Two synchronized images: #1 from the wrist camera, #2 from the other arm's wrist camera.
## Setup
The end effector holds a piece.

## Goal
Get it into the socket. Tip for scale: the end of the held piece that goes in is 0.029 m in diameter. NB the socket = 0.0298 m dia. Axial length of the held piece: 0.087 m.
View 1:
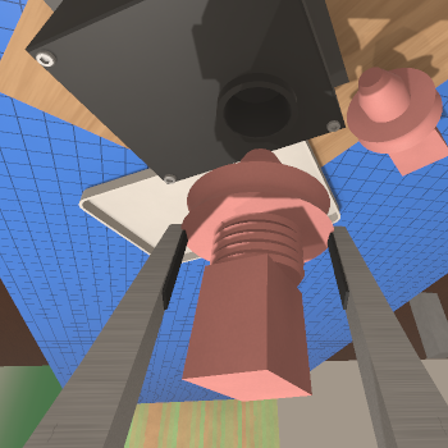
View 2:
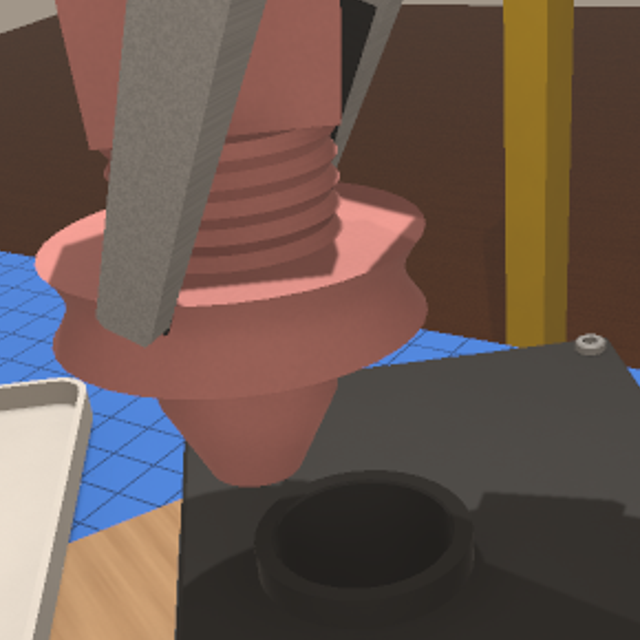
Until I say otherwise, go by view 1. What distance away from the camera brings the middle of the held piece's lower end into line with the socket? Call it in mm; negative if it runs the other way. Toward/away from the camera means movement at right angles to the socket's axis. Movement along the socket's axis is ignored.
-17.2

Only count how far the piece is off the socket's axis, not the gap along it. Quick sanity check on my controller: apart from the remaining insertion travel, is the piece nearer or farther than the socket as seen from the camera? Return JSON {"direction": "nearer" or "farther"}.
{"direction": "farther"}

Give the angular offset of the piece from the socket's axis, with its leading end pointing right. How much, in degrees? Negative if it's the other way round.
4

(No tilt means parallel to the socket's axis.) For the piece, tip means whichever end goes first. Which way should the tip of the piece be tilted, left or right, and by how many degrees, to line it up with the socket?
Left, 4 degrees

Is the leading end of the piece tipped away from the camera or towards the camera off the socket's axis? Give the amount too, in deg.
0 degrees

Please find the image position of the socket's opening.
(257,114)

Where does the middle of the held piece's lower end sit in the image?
(260,159)

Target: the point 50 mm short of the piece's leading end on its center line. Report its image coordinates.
(257,264)

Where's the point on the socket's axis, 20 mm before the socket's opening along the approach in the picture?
(259,147)

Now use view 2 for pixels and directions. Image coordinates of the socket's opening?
(362,530)

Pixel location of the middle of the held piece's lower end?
(256,463)

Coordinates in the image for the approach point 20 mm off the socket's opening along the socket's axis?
(352,428)

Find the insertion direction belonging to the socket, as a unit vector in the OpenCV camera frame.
[0.12, 0.83, 0.55]

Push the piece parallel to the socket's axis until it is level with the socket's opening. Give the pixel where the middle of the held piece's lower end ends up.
(265,521)

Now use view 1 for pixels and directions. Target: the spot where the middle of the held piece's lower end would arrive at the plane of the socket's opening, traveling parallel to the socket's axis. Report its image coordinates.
(259,141)

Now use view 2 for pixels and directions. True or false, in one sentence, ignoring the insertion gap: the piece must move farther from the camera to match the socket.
False, it must not move farther from the camera.

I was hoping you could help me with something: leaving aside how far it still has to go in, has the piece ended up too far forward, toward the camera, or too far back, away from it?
back

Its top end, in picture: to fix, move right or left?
left

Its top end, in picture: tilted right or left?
right
